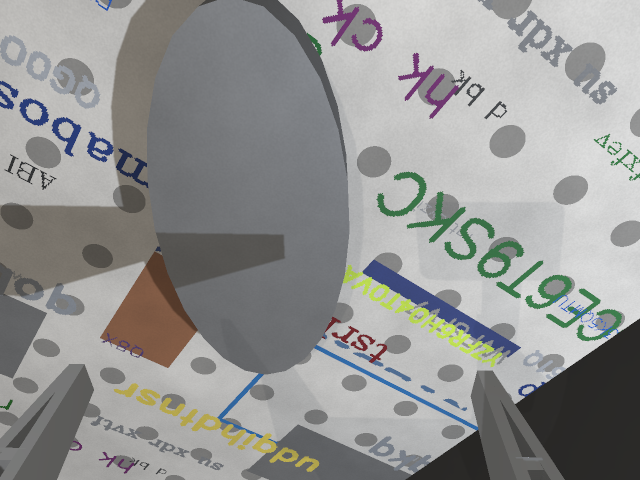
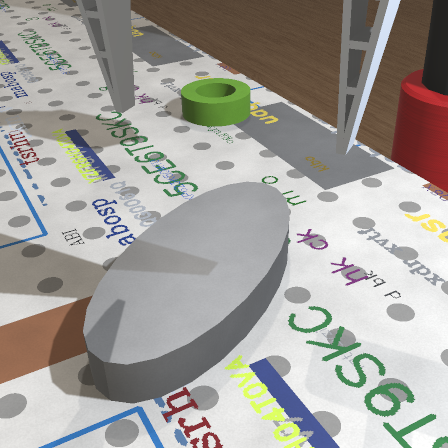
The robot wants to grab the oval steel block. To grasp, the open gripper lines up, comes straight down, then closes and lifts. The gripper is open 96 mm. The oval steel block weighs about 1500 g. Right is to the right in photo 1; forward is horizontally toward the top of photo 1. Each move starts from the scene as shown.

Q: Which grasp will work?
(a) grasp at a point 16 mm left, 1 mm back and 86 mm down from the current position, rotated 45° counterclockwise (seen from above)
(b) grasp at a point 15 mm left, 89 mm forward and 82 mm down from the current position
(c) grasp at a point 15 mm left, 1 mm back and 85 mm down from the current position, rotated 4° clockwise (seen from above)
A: (c)
